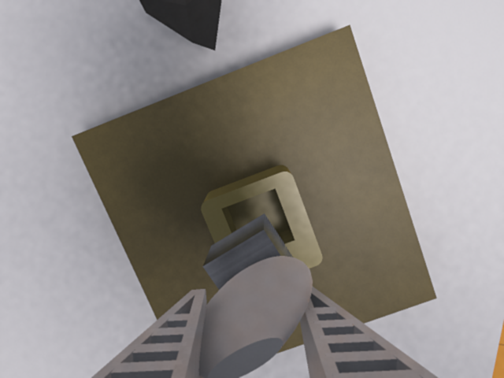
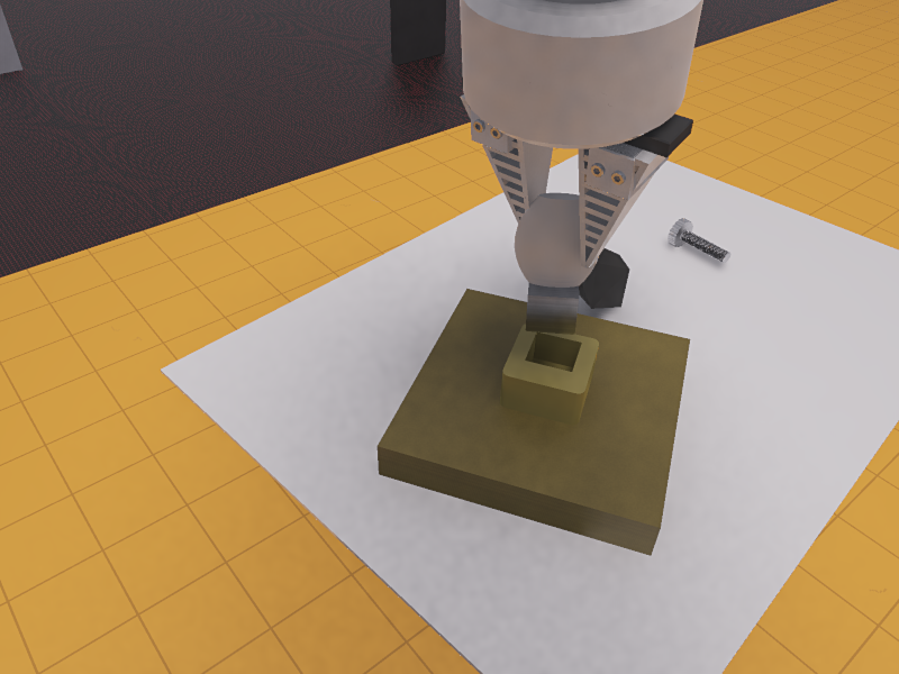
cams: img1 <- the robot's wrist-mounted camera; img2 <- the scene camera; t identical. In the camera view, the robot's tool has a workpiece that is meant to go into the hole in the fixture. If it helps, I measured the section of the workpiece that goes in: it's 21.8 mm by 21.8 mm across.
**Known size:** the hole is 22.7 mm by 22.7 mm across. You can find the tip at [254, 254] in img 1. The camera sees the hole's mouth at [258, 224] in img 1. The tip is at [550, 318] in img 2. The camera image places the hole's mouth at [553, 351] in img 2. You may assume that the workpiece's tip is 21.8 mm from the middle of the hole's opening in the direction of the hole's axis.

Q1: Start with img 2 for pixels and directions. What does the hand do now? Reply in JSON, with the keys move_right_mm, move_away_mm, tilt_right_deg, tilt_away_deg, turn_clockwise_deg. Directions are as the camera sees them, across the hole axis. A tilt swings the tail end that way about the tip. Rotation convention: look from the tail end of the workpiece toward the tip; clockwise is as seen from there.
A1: {"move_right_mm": 3.7, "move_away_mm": 3.3, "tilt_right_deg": 2, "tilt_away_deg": 0, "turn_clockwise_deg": 12}
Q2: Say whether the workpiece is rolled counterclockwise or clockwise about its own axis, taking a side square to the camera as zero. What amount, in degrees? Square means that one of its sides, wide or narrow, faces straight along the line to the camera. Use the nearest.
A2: 2° counterclockwise
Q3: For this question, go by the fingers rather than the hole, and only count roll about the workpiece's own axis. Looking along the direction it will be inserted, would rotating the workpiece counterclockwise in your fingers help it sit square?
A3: No
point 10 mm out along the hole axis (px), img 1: [258, 231]
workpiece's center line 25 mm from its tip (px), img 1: [251, 284]
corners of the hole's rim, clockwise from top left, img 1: [221, 208], [275, 188], [295, 240], [242, 259]
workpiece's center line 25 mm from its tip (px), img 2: [554, 273]
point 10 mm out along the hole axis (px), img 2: [556, 335]
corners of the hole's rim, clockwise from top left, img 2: [536, 331], [581, 342], [572, 372], [524, 360]
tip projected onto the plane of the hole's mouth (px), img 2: [545, 354]
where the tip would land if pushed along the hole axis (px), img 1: [254, 235]
